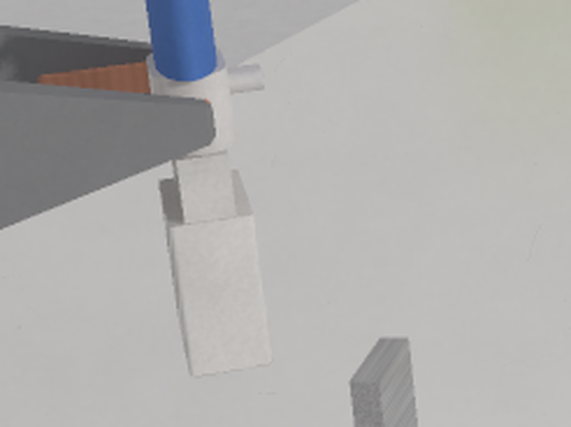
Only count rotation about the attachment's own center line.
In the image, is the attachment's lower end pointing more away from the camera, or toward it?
Away
